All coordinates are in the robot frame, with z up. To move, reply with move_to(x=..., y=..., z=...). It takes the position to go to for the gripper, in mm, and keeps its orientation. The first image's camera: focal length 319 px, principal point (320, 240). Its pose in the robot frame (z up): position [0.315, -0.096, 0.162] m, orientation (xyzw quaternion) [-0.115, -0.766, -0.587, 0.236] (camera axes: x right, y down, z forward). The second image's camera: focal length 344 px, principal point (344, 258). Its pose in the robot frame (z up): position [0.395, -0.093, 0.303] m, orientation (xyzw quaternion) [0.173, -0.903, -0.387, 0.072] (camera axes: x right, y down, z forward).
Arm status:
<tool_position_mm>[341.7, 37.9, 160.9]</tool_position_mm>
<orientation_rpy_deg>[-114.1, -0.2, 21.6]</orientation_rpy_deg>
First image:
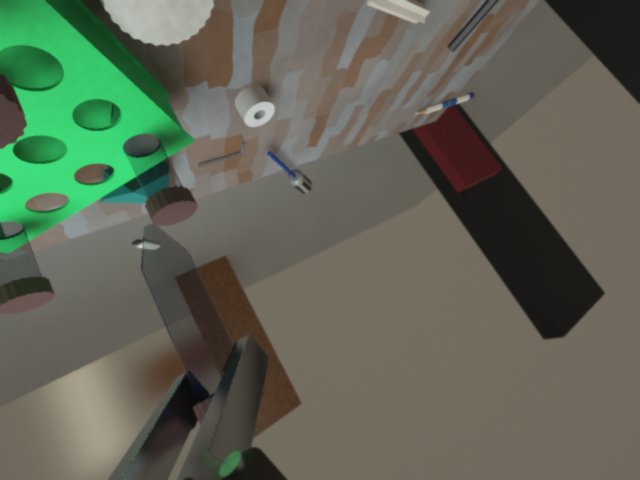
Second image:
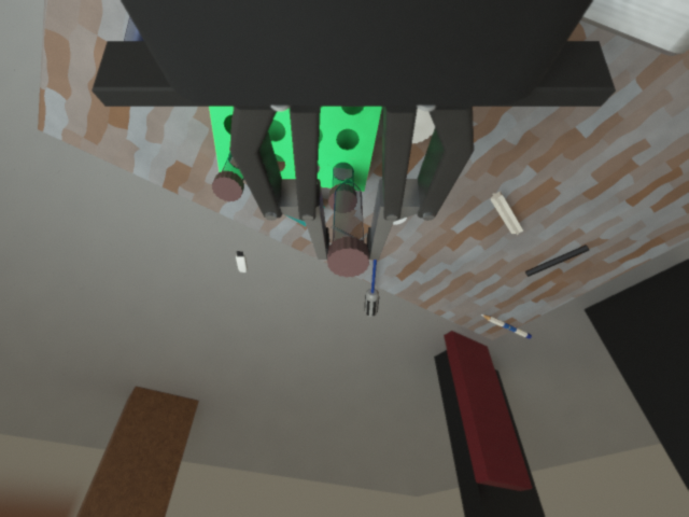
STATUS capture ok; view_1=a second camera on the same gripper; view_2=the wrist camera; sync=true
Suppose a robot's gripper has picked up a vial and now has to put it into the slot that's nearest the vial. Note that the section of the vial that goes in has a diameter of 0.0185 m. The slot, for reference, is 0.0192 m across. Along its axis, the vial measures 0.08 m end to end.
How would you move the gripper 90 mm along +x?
move_to(x=431.7, y=37.9, z=160.9)
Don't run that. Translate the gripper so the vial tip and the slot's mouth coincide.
move_to(x=341.7, y=38.1, z=101.3)
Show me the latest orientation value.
[-114.1, -0.2, 21.6]
